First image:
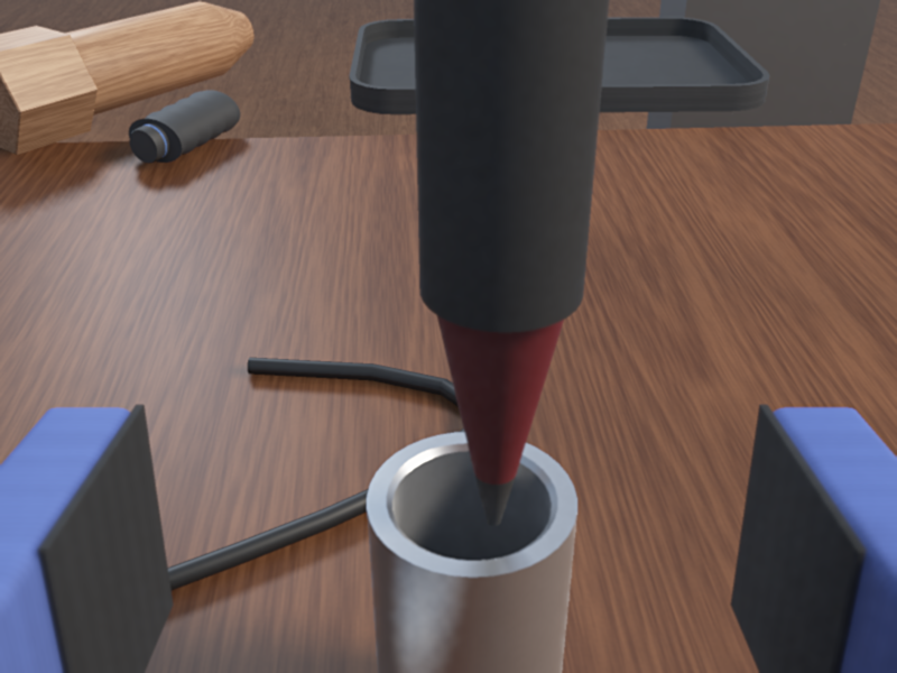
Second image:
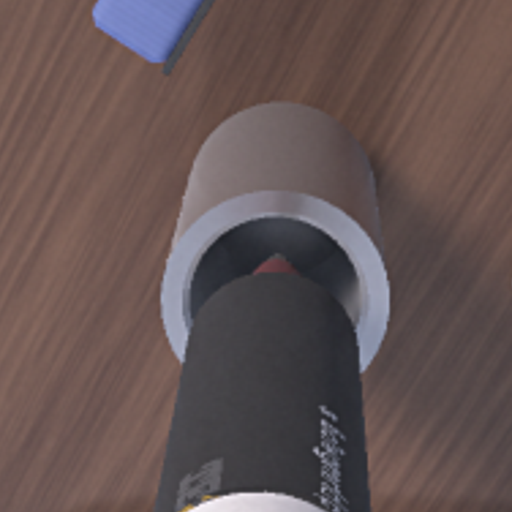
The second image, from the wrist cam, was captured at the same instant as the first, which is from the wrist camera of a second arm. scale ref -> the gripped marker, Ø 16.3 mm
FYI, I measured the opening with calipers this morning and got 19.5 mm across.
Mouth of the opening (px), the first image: [471, 497]
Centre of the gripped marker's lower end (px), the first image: [493, 521]
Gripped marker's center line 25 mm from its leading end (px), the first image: [499, 342]
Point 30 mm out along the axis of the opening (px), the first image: [475, 282]
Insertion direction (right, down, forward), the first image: [0.00, 0.85, 0.53]
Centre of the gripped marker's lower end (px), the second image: [278, 260]
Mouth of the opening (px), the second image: [275, 303]
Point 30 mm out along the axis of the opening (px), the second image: [269, 399]
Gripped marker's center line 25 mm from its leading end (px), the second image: [273, 333]
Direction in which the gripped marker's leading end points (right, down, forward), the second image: [0.03, -0.45, 0.89]
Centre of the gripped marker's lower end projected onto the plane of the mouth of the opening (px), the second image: [278, 259]
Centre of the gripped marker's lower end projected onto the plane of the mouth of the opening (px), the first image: [493, 523]
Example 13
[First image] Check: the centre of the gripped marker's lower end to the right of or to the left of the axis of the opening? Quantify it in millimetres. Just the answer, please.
2.7 mm right
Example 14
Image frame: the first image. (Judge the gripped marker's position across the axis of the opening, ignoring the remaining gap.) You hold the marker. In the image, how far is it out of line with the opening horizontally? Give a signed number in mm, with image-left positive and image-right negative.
-2.7 mm
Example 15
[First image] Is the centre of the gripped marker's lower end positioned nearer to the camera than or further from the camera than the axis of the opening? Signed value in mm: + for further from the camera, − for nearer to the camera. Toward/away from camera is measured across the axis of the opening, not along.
-4.3
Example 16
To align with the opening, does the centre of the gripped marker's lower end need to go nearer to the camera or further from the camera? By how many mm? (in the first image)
4.3 mm further
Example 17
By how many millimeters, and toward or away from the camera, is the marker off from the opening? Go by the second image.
5.1 mm toward the camera.
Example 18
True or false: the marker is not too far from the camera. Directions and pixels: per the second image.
True
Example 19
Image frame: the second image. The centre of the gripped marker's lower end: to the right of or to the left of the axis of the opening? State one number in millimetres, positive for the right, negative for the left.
0.1
